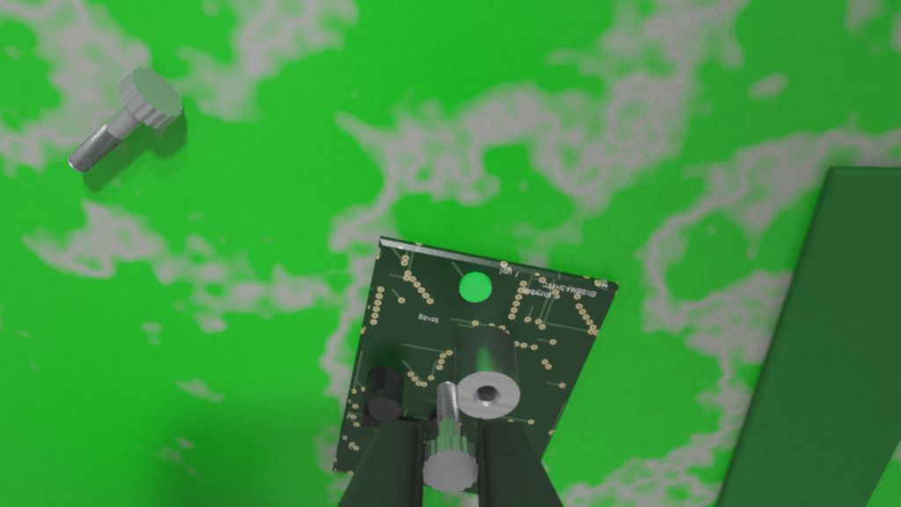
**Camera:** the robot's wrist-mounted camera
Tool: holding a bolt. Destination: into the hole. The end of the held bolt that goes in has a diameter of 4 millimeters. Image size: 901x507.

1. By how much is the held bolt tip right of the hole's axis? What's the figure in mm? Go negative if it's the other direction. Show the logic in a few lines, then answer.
Tip at [447, 389], hole at [486, 395]
Gap along the axis ≈ 0.4 mm
Pushed straight in, it lands at [447, 388]
Its miss has a component of 39.4 px left
Scale that way ≈ 5.22 px/mm
Offset = 39.4 / 5.22 = 7.5 mm
Final answer: -7.5

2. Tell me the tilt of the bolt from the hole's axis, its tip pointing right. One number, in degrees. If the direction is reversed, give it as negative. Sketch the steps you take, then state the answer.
Tip at [447, 389]
20 mm back along its center line: [450, 465]
If it were straight, that would be at [445, 474]
The difference has a component of 5.3 px right
At about 6.02 px/mm, that's 5.3 / 6.02 = 0.9 mm
Its tail end leans asin(0.9 / 20) = 3° that way, so its tip points left
Final answer: -3

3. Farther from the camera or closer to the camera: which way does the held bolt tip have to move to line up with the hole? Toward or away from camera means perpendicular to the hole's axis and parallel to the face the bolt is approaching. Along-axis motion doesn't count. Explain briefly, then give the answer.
Tip at [447, 389], hole at [486, 395]
Gap along the axis ≈ 0.4 mm
Pushed straight in, it lands at [447, 388]
Its miss has a component of 7.8 px closer to the camera
Scale that way ≈ 3.8 px/mm
Offset = 7.8 / 3.8 = 2.1 mm
Final answer: farther

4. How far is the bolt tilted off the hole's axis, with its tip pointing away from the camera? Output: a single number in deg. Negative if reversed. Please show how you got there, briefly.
Tip at [447, 389]
20 mm back along its center line: [450, 465]
If it were straight, that would be at [445, 474]
The difference has a component of 8.6 px closer to the camera
At about 4.02 px/mm, that's 8.6 / 4.02 = 2.1 mm
Its tail end leans asin(2.1 / 20) = 6° that way, so its tip points farther from the camera
Final answer: 6

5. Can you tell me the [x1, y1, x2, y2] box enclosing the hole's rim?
[475, 387, 497, 403]

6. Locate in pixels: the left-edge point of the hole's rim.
[475, 395]

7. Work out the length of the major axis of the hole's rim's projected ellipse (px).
22

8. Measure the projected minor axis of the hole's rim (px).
16

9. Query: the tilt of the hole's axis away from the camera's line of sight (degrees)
45

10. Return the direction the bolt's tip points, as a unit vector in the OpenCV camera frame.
[-0.03, -0.46, 0.89]

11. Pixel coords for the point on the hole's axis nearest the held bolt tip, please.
[487, 397]
